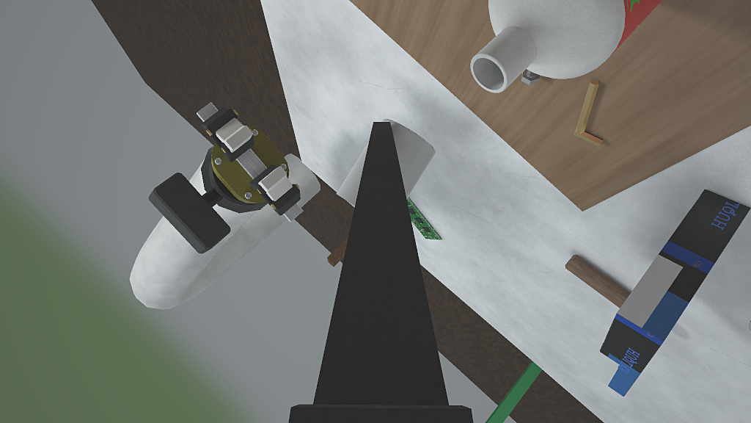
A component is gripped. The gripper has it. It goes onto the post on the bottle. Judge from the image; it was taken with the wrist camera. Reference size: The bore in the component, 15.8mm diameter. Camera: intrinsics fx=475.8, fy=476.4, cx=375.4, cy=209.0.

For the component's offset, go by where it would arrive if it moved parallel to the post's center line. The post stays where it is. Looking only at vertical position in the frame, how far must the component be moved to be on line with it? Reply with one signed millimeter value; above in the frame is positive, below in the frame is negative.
-3 mm
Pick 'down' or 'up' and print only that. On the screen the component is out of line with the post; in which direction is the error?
up
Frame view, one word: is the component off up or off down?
up
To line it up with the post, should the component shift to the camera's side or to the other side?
the camera's side
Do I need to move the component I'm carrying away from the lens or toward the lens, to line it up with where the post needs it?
I need to move it toward the lens.
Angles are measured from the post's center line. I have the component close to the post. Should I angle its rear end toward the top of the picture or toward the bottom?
Top
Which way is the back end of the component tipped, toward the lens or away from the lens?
Away from the lens
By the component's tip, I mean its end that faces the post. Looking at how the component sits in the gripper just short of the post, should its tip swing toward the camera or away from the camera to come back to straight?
Its tip should swing 17° away from the camera.
